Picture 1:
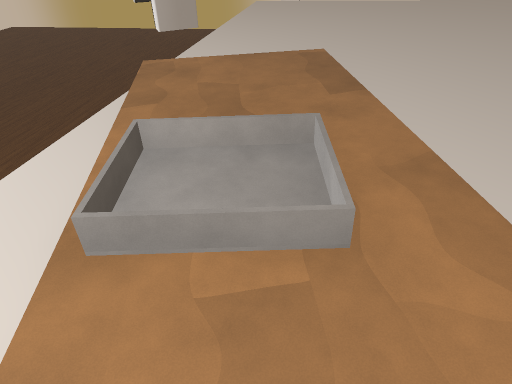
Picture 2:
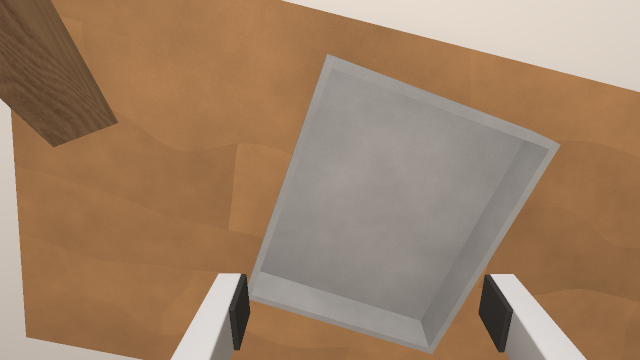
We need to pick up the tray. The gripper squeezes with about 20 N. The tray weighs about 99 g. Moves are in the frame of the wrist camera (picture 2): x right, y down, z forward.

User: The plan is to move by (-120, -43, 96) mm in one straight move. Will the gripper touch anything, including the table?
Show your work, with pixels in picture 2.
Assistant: Path of the gripper's tip: (363, 293) to (131, 166)
Height above the table: 119 mm to 18 mm
Nothing is in the way.
Answer: No.

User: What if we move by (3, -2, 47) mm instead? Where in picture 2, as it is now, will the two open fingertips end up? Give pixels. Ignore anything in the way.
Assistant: (275, 257) and (441, 257)

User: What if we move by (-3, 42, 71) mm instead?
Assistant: (269, 334) and (414, 335)

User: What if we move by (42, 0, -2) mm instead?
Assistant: (385, 295) and (625, 296)

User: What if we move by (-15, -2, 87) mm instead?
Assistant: (251, 241) and (384, 241)

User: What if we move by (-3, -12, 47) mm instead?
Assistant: (261, 234) and (427, 234)

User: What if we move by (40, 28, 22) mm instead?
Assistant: (368, 350) and (565, 352)
